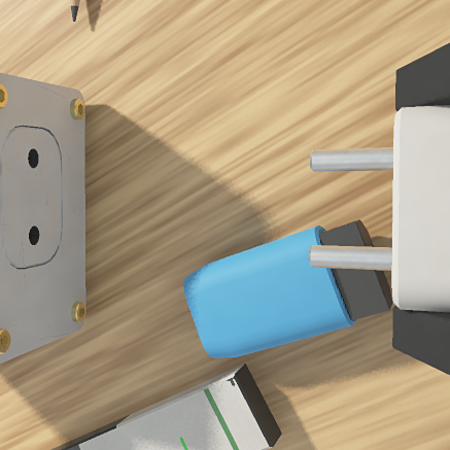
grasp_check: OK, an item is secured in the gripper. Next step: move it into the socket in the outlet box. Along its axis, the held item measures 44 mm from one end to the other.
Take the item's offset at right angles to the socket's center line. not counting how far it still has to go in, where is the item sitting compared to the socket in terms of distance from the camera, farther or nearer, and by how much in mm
nearer, 2.9 mm
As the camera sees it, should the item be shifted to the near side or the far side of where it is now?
the far side
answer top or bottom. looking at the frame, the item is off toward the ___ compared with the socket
bottom
